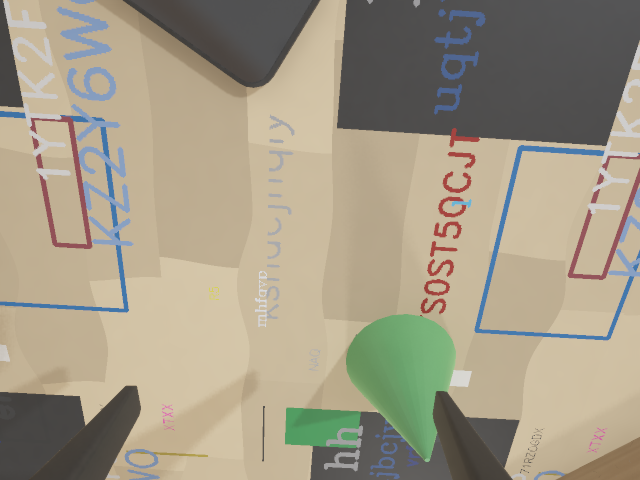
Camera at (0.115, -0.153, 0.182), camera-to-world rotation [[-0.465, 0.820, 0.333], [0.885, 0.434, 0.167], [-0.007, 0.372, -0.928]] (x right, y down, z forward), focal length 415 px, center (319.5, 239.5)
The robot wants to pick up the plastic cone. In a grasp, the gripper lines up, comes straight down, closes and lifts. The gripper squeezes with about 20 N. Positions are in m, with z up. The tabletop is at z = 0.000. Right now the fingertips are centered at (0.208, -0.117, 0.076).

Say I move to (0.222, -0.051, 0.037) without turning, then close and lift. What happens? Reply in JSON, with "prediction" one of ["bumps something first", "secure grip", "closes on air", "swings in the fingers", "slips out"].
{"prediction": "secure grip"}

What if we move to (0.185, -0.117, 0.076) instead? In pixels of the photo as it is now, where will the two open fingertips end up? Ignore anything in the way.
(165, 344) and (478, 350)

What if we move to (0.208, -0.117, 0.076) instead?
(139, 397) and (434, 403)
